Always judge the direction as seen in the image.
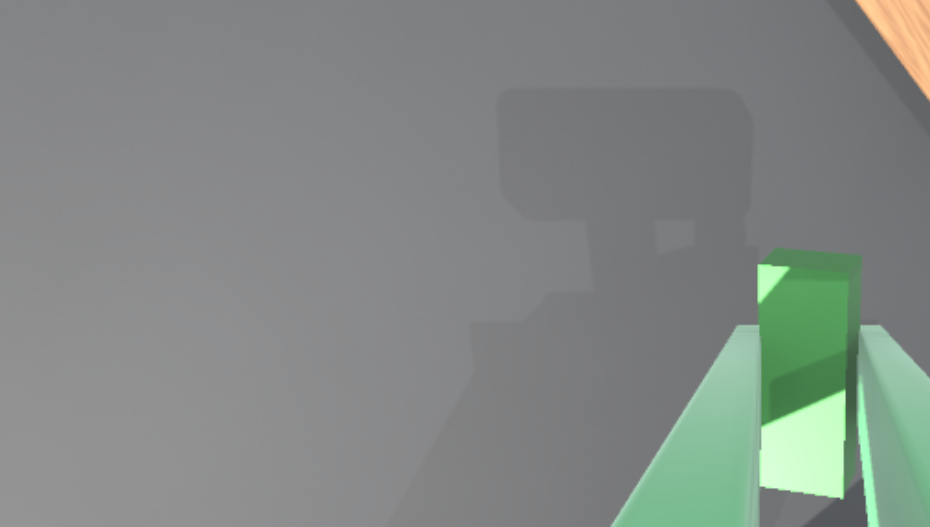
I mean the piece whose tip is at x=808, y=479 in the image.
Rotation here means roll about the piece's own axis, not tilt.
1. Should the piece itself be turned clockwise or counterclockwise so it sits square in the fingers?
counterclockwise
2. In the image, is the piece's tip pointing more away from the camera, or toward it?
away
